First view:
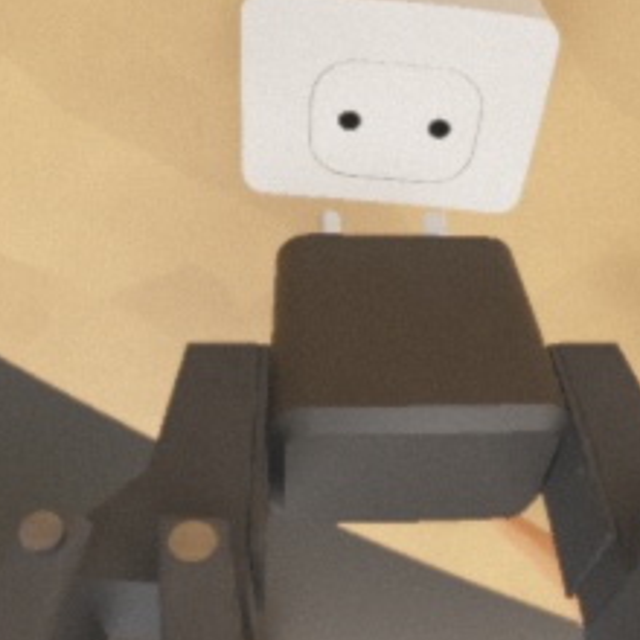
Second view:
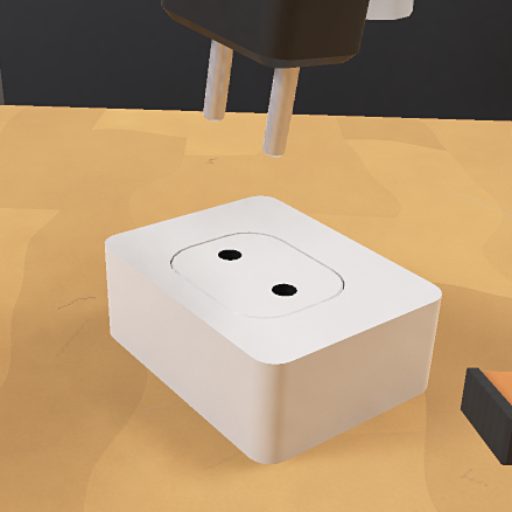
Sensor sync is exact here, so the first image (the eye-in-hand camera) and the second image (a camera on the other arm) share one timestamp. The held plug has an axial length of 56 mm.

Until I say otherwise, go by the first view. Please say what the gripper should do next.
Swing the held plug's back end 5° to the left and 4° further from the camera, pivoting on its tip. Shift the held plug 3.2 mm to the right and 2.0 mm nearer to the camera. Then guide it straight in.
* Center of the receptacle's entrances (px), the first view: (394, 124)
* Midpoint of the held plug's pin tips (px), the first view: (380, 219)
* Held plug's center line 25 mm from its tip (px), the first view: (395, 313)
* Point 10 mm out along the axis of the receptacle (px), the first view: (396, 150)
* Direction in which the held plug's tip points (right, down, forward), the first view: [0.01, -0.64, 0.77]
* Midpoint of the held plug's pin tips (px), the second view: (242, 135)
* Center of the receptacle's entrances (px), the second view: (256, 271)
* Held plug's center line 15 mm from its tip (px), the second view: (253, 59)
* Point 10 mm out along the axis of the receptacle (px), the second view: (257, 229)
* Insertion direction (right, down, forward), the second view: [-0.04, 0.85, 0.52]
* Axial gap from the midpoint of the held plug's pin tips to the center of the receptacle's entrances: 29.7 mm
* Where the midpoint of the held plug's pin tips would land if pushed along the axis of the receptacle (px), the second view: (239, 269)
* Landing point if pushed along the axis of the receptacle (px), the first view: (379, 132)
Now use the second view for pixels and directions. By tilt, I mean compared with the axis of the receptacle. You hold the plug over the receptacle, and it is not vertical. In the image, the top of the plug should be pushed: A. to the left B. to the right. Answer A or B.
A
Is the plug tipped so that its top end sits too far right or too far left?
right
